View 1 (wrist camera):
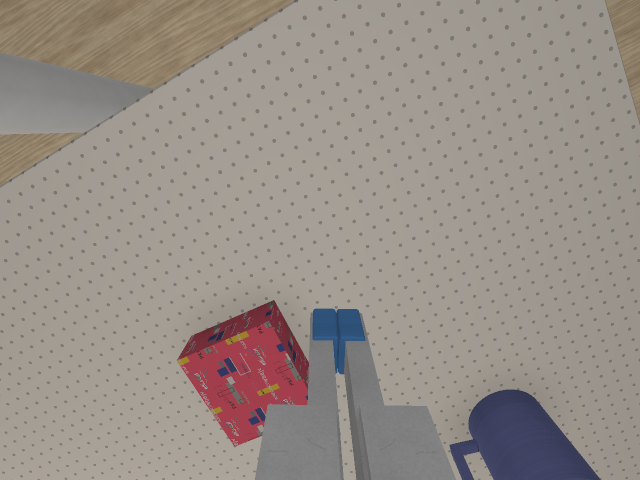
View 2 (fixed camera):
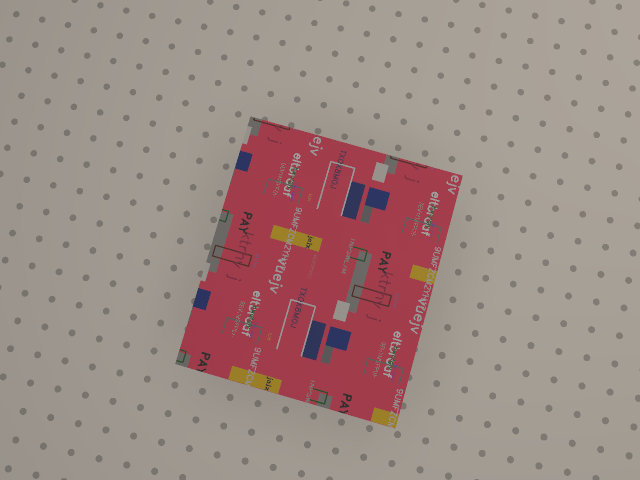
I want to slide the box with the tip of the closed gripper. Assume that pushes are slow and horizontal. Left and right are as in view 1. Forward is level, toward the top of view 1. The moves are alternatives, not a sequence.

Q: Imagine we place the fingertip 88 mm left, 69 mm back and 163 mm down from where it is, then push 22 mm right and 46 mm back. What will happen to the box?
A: It slides, and turns clockwise by about 15° (seen from above).

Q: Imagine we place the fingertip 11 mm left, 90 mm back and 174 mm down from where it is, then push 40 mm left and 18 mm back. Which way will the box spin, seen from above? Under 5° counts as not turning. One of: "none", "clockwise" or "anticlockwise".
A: anticlockwise

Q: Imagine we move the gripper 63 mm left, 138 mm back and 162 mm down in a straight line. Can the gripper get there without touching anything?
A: No

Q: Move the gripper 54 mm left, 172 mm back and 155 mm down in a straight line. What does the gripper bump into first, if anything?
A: The box

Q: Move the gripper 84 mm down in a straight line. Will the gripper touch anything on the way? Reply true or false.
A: false

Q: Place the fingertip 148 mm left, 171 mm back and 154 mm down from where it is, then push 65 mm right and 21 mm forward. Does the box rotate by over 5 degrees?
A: No

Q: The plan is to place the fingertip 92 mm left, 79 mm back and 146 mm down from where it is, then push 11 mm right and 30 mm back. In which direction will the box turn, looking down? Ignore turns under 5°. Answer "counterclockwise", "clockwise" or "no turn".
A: no turn

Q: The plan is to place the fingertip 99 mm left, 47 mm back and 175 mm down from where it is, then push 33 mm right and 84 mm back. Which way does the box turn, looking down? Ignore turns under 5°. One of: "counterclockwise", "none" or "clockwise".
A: clockwise

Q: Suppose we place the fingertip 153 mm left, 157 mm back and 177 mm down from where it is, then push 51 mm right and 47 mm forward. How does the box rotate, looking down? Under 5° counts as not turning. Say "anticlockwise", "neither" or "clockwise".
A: clockwise

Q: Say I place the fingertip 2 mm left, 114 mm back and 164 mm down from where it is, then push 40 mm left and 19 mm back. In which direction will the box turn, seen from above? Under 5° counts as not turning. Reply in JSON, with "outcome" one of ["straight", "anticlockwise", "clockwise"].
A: {"outcome": "straight"}

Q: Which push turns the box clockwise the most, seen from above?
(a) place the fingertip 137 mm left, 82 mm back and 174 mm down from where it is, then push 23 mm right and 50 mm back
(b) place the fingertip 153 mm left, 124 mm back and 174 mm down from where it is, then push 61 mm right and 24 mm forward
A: (b)
